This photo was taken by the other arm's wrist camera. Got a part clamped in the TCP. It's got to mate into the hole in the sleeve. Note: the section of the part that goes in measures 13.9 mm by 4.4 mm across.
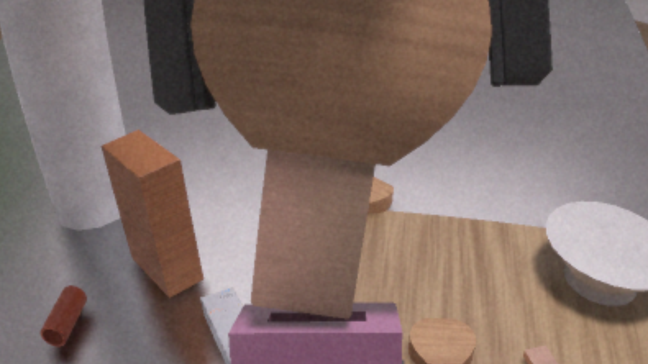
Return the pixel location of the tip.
(301, 307)
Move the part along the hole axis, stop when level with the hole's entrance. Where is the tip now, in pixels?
(302, 326)
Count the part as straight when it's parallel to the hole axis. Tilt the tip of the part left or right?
Right
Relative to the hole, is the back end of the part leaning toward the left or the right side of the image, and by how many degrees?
Toward the right side, 8.5 degrees
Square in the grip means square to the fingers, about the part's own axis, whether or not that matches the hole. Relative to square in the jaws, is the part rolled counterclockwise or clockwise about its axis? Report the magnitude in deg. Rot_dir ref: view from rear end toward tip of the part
counterclockwise, 7.1°
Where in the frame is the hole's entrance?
(317, 316)
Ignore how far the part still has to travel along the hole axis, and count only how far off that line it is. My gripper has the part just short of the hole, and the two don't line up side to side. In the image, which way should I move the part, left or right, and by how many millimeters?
Right, 2 mm
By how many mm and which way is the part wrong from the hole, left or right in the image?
2 mm left
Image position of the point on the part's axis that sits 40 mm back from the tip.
(343, 18)
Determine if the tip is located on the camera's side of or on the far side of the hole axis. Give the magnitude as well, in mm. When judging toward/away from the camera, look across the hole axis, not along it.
camera's side, 4 mm
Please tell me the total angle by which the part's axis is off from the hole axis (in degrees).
8.6°
